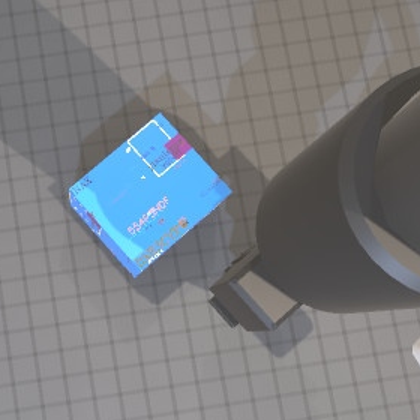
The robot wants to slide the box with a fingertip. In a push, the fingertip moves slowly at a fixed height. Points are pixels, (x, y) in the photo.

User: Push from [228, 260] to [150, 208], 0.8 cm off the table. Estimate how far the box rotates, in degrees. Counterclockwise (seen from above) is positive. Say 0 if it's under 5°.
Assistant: 0
